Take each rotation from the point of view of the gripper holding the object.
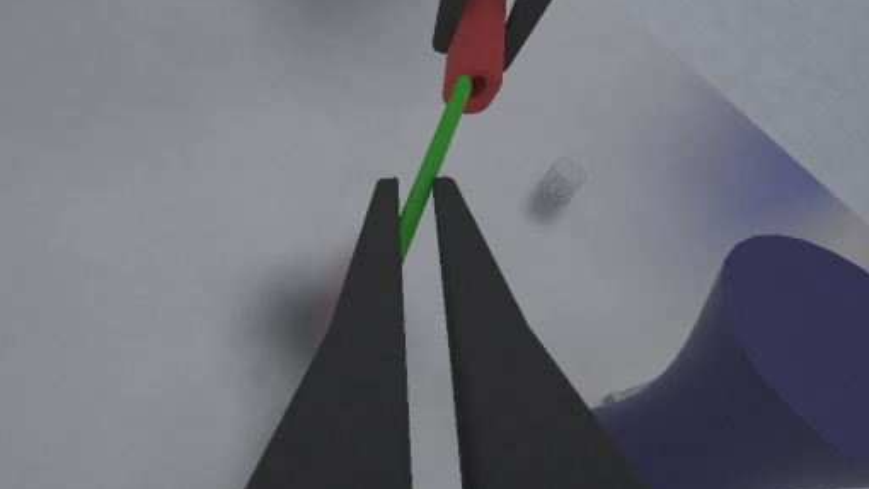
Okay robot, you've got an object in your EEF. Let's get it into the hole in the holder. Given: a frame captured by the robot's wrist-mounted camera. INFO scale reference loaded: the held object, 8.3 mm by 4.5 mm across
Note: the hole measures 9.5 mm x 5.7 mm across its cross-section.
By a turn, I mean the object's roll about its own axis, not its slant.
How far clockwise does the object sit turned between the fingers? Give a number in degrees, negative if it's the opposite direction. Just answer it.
1.0
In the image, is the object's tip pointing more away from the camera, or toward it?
Away
